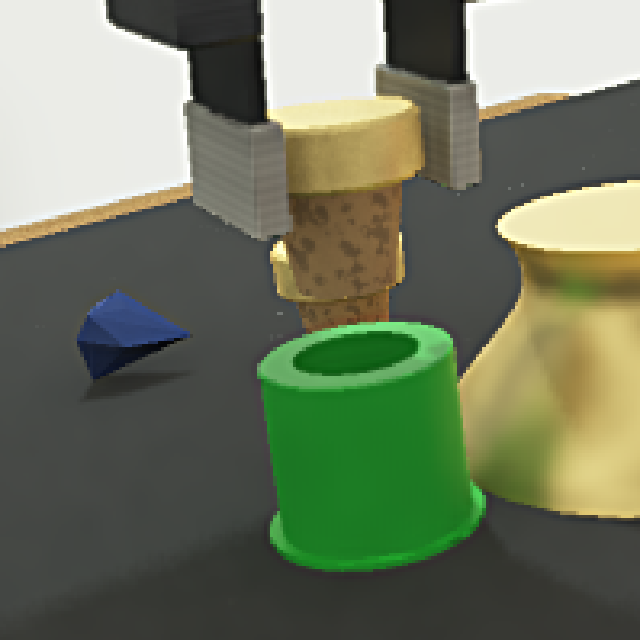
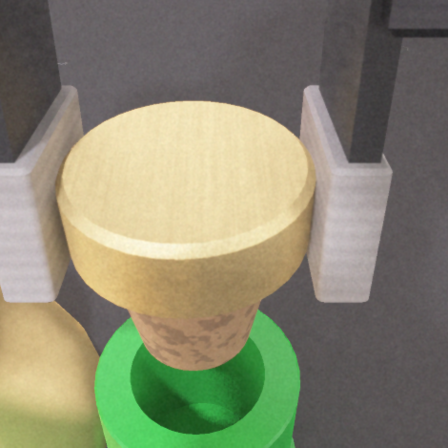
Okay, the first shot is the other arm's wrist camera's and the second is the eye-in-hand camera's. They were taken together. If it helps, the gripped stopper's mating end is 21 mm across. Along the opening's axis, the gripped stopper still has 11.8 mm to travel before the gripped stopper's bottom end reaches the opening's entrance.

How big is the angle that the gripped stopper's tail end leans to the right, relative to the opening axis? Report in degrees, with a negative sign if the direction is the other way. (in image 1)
1
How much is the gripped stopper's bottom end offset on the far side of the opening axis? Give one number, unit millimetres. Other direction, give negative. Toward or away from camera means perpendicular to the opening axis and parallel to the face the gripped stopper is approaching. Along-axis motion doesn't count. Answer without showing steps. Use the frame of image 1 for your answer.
0.0
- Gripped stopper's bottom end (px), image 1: (346, 284)
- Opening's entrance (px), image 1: (356, 352)
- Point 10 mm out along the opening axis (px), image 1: (348, 294)
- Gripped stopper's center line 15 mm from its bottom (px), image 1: (336, 195)
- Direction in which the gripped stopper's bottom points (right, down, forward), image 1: [0.09, 0.98, 0.20]
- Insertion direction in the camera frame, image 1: [0.11, 0.97, 0.19]
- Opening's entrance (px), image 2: (197, 370)
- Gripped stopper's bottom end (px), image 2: (195, 323)
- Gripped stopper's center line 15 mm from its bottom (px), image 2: (191, 248)
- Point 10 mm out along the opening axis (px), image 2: (196, 331)
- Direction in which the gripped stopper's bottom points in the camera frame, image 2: [0.01, 0.77, 0.64]
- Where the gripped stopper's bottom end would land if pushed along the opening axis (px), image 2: (197, 370)
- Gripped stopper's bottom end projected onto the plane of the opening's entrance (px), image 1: (356, 352)
